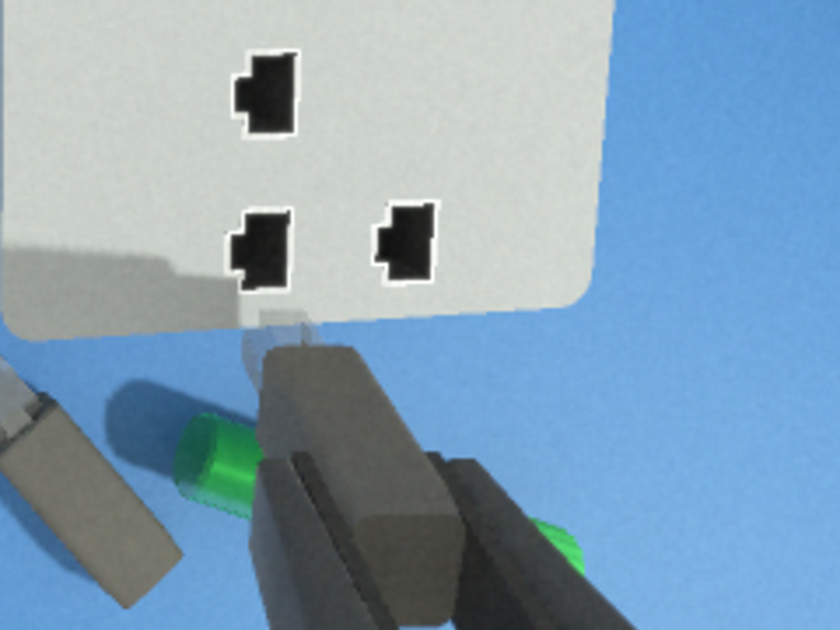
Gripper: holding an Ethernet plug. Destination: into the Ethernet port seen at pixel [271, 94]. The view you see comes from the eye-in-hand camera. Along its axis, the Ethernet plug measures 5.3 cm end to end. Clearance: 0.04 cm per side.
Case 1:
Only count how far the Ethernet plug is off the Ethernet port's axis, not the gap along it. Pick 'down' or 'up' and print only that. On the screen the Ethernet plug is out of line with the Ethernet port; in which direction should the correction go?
up
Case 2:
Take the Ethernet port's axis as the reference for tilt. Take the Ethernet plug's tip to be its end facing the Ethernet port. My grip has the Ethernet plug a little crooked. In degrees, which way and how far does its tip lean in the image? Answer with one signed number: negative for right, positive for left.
-8°
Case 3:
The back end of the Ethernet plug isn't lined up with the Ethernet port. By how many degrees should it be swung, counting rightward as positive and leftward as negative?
+8°
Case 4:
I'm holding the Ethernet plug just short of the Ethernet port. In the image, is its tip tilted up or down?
Up
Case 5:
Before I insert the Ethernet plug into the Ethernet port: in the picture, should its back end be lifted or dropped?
Lifted
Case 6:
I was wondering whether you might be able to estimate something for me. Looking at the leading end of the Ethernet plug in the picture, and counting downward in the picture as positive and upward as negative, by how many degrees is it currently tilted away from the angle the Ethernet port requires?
-8°
